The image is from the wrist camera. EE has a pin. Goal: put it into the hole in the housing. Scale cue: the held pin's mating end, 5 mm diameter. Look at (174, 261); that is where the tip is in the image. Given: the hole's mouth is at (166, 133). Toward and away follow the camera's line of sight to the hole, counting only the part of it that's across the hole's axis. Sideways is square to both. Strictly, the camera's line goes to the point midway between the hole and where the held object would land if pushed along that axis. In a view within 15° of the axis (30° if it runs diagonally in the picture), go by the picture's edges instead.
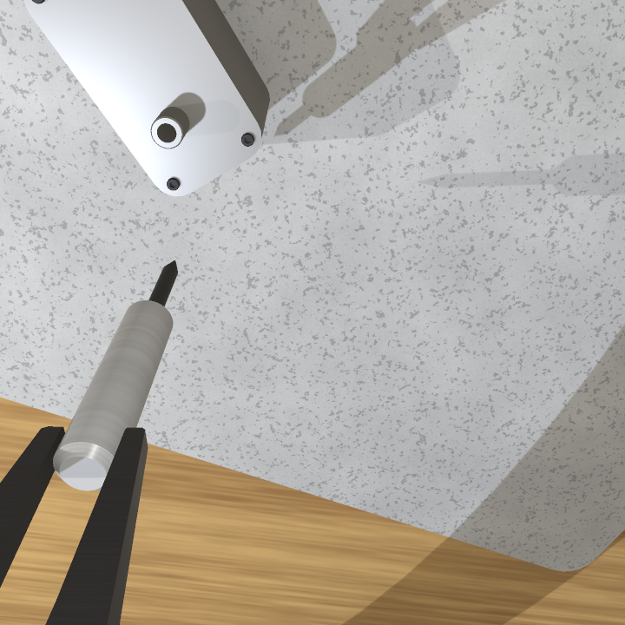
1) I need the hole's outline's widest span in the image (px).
21 px
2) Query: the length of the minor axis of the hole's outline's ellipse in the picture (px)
18 px
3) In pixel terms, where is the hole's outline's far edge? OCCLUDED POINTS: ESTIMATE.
(162, 141)
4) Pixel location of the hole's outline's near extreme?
(170, 124)
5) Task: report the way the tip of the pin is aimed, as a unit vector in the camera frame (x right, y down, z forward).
[0.00, -0.51, 0.86]
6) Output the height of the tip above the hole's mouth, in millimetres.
1.4 mm
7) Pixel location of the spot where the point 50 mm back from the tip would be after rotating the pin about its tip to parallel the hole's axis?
(141, 345)
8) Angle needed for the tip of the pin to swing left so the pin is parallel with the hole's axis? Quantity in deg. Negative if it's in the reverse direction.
1
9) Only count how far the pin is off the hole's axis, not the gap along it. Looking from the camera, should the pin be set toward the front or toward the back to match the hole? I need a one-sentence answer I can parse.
It should be set toward the front.
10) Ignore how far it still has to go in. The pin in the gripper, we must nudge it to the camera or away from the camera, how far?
To the camera, 37.1 mm.
